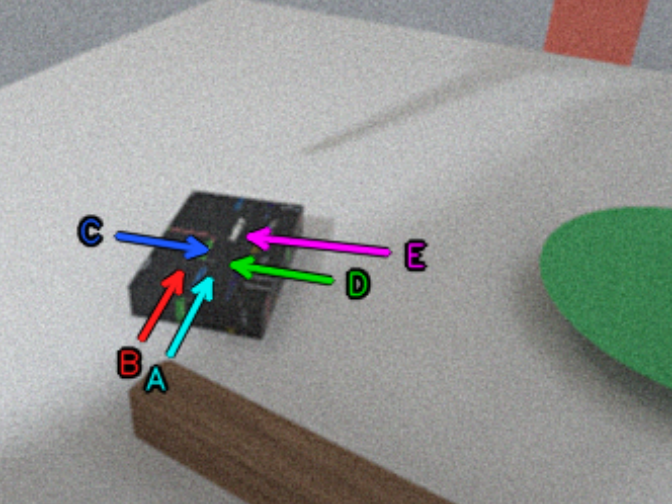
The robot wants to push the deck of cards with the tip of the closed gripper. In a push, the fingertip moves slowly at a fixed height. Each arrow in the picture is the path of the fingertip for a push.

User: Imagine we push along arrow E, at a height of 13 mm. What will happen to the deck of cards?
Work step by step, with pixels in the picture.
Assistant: The push goes from (387, 252) to (250, 236).
In the picture, it goes mostly left.
The center of mass is at (223, 256). Projected to the push's height, it's at (223, 251).
The push's line passes above the center of mass.
Pushing left, above the center of mass, turns it counterclockwise.
Answer: It slides, and turns counterclockwise by about 20° (seen from above).
